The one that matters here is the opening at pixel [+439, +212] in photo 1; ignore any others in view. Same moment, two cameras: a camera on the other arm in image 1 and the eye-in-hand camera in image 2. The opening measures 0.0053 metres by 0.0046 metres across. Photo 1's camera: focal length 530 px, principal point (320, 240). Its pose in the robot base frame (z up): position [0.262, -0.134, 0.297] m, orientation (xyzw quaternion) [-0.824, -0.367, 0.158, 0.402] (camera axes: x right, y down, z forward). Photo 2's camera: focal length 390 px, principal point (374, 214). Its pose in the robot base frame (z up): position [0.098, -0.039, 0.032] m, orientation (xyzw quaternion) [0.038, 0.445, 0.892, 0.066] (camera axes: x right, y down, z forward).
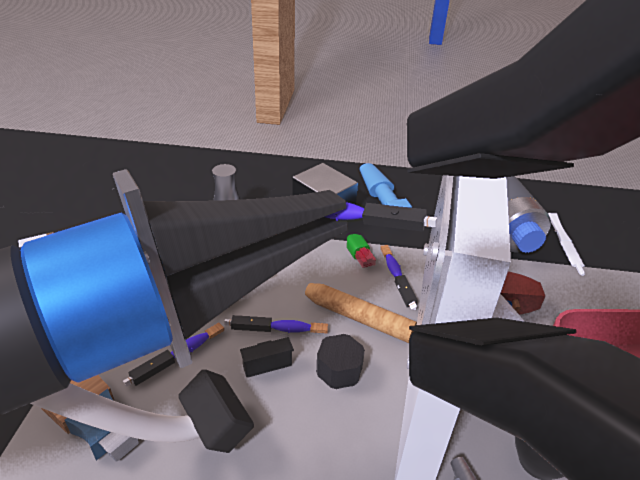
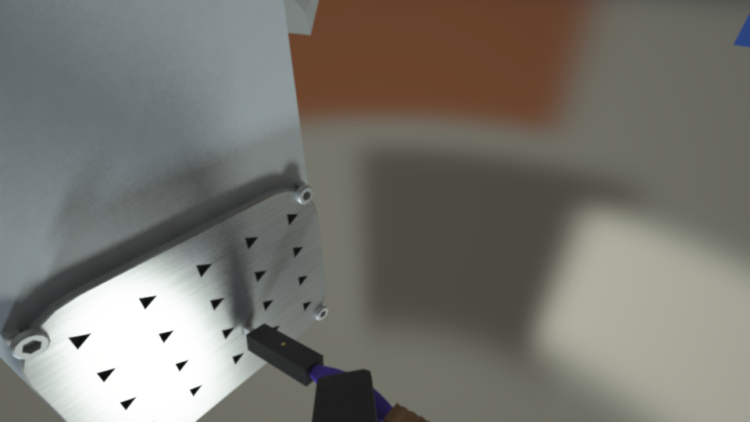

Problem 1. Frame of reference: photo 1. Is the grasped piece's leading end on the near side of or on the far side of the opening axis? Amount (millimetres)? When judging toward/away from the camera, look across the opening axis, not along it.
Far side, 11.1 mm
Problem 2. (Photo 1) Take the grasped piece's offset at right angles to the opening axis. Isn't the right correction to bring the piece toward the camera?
Yes
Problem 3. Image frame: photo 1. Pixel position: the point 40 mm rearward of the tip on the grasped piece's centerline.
(353, 212)
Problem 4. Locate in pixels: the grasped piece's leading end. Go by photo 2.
(247, 331)
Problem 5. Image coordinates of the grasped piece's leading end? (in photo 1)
(436, 221)
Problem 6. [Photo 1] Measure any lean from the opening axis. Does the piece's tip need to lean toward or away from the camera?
It needs to lean away from the camera.
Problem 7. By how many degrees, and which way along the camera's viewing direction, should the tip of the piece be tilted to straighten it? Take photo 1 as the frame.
11° away from the camera
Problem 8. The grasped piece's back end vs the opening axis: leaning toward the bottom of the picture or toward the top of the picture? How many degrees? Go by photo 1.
Down, 3°
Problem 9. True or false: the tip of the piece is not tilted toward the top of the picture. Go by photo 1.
False
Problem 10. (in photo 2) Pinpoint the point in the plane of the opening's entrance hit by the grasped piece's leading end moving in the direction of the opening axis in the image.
(246, 330)
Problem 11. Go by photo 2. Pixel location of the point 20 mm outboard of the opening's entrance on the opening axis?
(269, 392)
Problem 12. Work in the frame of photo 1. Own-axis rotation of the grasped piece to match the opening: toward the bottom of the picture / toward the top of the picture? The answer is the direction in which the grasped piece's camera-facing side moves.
Up
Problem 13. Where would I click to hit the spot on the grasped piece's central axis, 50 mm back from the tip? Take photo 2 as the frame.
(353, 393)
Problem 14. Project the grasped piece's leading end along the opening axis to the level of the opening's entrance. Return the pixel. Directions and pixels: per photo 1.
(436, 222)
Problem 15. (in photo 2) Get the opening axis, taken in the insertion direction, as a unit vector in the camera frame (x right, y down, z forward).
[-0.74, -0.40, 0.54]
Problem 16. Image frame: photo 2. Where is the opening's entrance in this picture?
(237, 358)
